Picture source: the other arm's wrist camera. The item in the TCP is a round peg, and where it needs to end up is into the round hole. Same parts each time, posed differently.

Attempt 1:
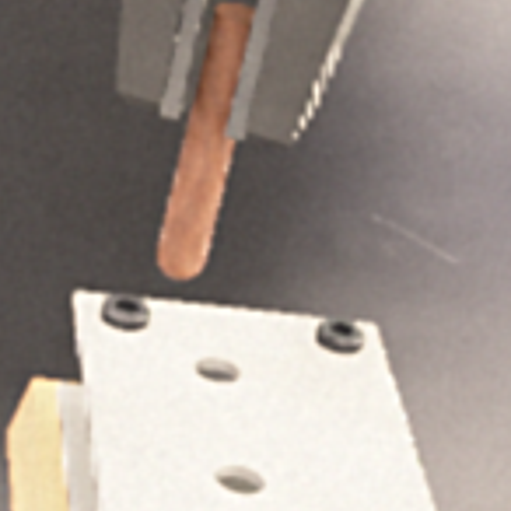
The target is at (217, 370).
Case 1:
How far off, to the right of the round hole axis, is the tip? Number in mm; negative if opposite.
-6.9
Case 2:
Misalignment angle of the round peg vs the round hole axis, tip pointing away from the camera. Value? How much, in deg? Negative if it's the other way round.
-1
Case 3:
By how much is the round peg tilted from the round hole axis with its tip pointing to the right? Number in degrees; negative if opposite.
-2
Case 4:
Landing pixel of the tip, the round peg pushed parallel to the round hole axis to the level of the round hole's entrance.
(161, 346)
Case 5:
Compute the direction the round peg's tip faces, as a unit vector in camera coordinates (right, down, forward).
[-0.20, 0.82, 0.53]

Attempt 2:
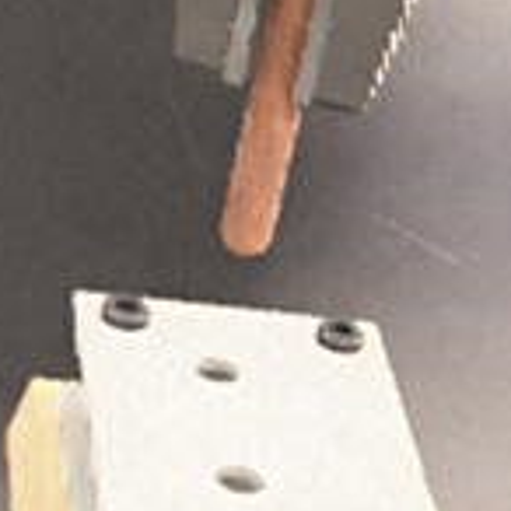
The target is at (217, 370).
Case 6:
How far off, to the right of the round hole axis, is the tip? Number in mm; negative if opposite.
-0.2
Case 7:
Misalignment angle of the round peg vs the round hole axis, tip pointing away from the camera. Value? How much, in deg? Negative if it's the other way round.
0
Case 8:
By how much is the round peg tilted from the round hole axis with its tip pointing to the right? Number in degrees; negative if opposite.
0
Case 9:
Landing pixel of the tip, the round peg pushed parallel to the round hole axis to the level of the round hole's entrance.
(206, 409)
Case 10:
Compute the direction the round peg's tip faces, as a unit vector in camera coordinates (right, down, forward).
[-0.17, 0.82, 0.55]

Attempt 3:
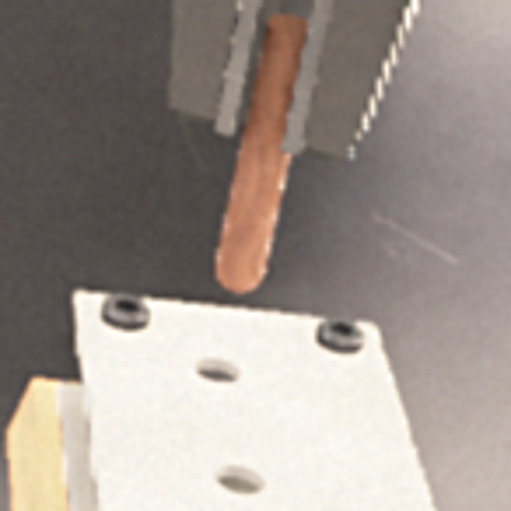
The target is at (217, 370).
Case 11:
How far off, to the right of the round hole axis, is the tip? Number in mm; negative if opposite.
-0.1
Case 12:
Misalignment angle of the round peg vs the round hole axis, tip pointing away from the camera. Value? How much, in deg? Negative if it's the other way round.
1
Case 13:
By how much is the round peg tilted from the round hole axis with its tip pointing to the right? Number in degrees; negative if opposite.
0
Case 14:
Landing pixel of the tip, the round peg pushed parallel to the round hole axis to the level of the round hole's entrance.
(216, 370)
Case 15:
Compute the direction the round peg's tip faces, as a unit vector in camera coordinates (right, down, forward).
[-0.17, 0.81, 0.56]

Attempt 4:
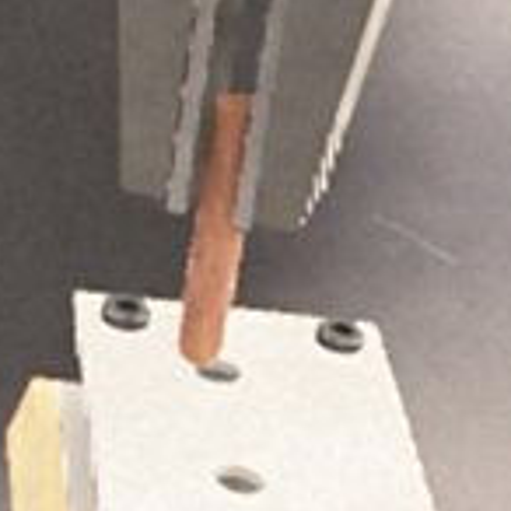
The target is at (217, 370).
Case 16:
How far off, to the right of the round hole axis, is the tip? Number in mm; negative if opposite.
-2.5
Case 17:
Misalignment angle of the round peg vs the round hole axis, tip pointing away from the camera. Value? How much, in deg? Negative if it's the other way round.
0
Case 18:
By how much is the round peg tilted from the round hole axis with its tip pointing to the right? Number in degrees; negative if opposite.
2
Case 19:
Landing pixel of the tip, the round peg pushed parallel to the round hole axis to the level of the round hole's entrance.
(194, 373)
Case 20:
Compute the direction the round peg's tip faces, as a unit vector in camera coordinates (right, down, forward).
[-0.13, 0.83, 0.54]

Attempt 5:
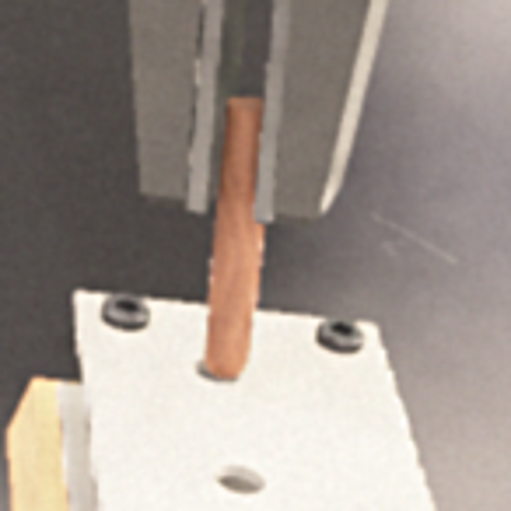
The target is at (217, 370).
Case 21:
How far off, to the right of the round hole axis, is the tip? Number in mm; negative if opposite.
1.0
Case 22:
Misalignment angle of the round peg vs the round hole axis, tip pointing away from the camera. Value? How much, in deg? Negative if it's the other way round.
-9
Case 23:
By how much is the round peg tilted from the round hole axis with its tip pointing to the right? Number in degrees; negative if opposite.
7
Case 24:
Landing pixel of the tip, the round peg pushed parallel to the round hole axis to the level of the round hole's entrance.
(224, 378)
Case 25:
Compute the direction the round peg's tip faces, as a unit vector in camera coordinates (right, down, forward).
[-0.08, 0.91, 0.41]

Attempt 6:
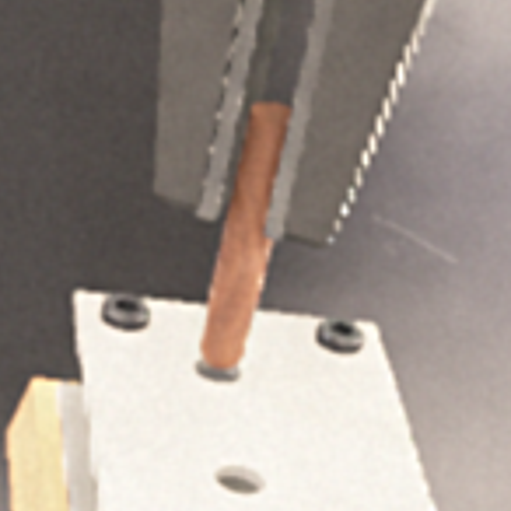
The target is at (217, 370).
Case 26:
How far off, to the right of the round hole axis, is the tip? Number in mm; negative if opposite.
0.0
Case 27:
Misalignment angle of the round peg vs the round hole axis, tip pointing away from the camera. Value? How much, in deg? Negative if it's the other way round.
0
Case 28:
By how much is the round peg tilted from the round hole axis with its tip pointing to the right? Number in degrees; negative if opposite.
0
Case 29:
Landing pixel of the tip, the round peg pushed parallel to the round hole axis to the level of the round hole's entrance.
(217, 370)
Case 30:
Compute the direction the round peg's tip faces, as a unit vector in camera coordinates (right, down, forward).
[-0.17, 0.82, 0.55]

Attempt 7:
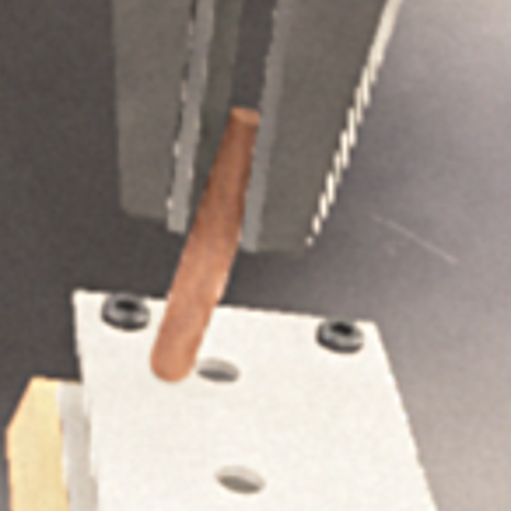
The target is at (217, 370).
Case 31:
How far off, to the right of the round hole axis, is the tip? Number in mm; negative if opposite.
-5.5
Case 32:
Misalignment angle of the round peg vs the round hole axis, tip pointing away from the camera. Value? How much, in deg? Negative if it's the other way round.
-9
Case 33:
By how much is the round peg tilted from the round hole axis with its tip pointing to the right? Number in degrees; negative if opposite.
-6
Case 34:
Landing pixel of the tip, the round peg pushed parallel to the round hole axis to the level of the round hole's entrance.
(165, 382)
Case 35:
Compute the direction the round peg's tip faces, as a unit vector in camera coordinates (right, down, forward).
[-0.30, 0.86, 0.42]

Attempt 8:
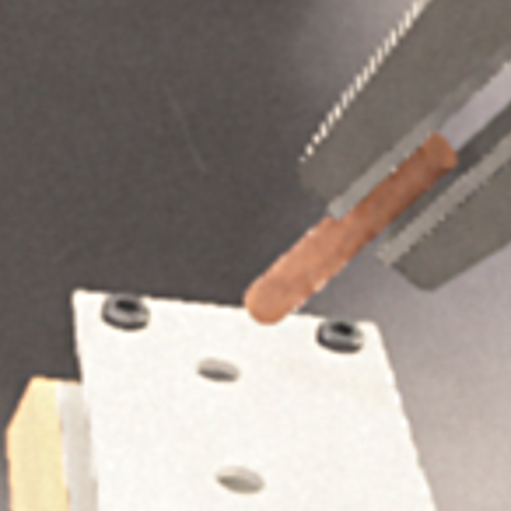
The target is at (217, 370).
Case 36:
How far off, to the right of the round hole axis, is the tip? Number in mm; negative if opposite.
2.7
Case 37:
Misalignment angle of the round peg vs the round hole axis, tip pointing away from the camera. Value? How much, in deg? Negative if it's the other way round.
11
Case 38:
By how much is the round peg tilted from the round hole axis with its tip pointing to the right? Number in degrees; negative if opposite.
-28
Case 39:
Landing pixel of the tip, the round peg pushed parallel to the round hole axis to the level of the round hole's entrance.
(245, 355)
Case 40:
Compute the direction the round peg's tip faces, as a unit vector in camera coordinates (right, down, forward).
[-0.58, 0.52, 0.63]
